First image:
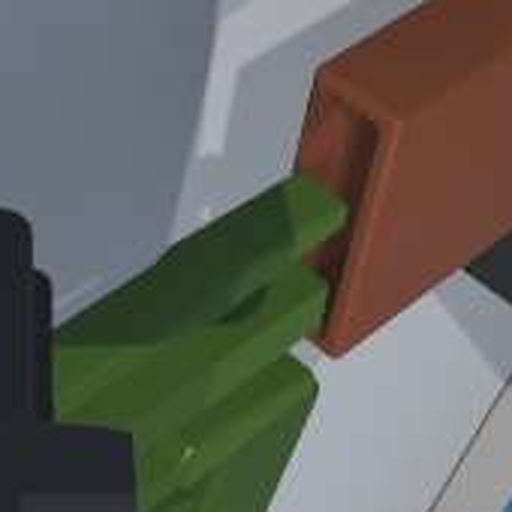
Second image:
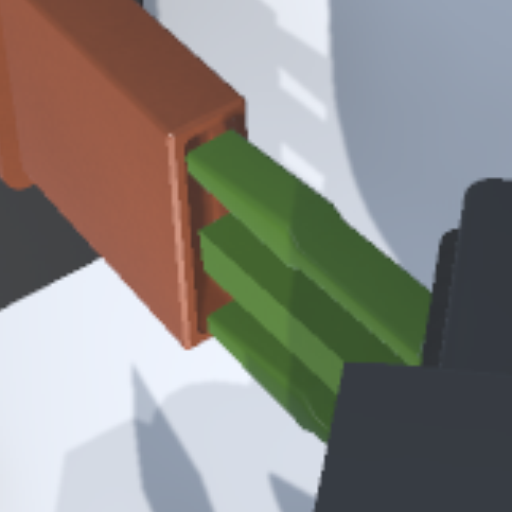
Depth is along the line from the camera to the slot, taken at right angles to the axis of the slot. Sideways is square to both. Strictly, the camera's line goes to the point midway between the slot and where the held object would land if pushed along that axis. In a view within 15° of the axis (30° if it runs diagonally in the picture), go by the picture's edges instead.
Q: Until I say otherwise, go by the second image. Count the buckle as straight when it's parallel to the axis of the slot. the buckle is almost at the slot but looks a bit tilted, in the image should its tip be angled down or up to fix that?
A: its tip should be angled up.
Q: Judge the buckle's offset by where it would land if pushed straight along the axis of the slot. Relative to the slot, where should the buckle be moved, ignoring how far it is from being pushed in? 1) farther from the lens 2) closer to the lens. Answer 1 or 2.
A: 1
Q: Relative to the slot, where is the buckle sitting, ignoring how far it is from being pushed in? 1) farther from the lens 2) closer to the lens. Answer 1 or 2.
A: 2
